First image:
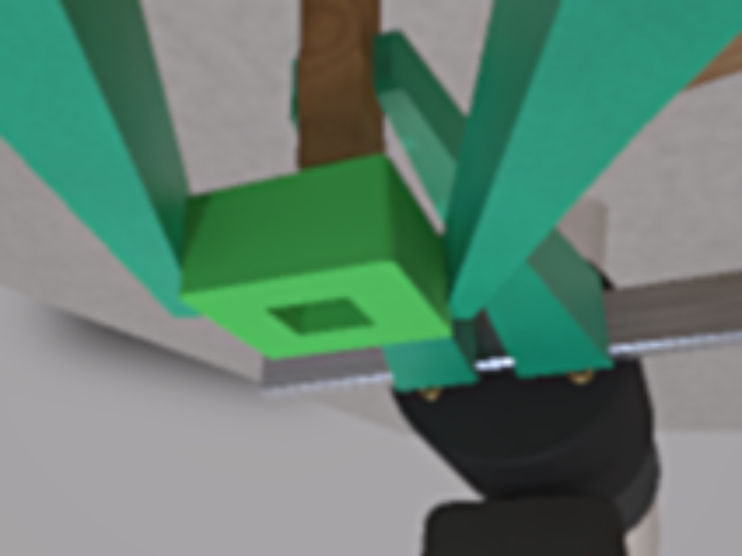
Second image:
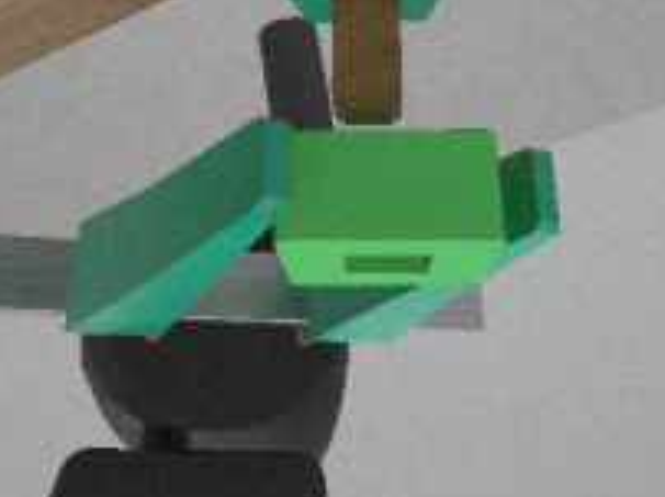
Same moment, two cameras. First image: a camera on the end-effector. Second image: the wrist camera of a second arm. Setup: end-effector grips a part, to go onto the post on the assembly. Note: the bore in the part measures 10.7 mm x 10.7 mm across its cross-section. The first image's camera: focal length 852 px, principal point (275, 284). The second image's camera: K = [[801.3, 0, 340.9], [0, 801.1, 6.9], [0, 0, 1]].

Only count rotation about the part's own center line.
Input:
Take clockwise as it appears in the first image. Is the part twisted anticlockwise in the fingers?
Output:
yes
